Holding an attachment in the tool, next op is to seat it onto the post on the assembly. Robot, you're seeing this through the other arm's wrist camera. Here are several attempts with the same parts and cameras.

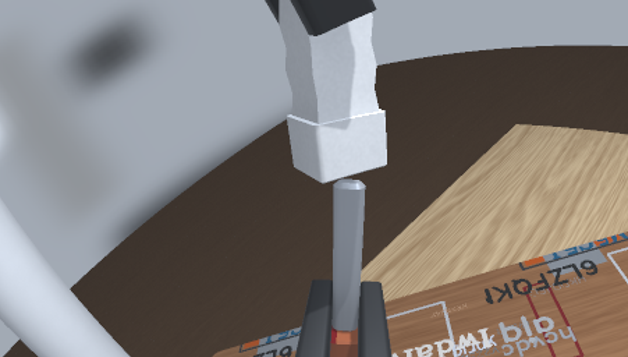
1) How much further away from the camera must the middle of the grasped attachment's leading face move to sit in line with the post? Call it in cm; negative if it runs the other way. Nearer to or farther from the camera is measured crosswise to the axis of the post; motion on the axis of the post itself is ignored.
0.8
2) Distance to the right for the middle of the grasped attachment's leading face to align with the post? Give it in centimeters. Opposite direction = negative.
0.2
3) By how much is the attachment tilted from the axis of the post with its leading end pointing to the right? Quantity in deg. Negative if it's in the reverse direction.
5

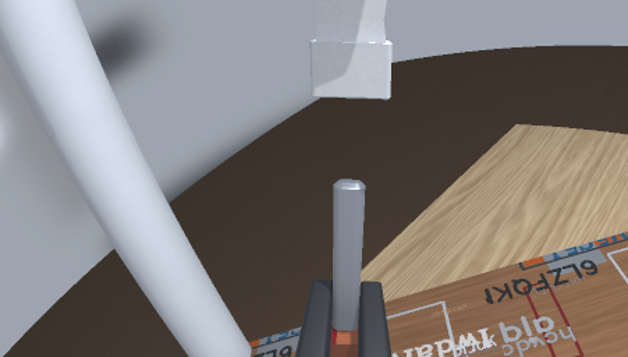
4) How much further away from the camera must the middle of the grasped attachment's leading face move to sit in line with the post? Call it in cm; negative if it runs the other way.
0.0
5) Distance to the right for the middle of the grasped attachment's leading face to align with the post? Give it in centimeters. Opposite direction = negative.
0.0
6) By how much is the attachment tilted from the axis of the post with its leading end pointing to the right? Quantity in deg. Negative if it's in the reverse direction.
0

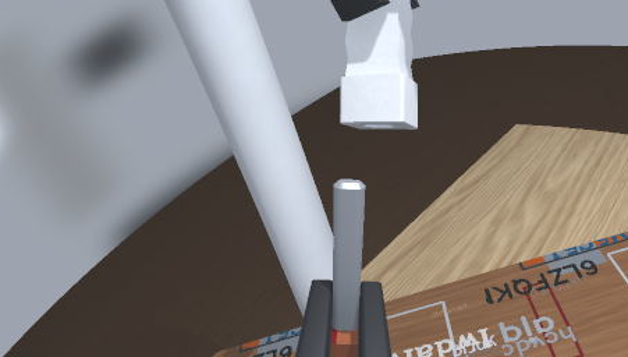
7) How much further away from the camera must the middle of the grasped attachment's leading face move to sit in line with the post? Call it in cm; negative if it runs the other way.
-0.9
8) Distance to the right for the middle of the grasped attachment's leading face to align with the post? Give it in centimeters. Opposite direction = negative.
-0.6

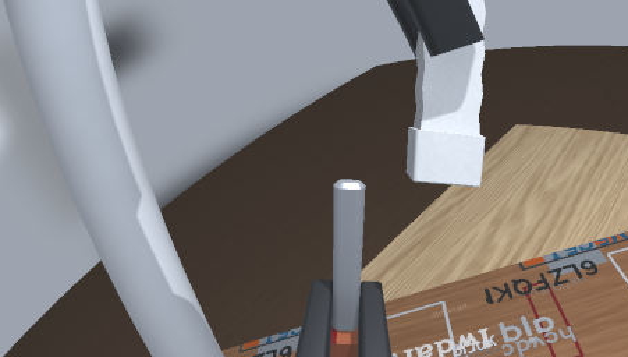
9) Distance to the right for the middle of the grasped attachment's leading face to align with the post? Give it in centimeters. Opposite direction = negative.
-2.0

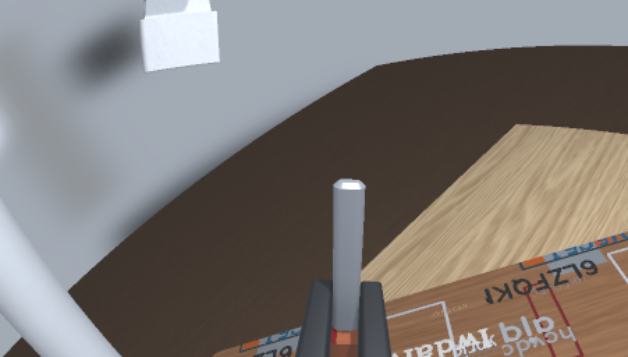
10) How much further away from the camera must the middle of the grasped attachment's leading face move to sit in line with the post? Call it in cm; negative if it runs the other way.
-0.5
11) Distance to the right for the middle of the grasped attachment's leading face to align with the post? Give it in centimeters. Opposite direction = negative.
3.3
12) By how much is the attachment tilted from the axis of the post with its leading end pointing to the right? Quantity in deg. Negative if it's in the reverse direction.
-1
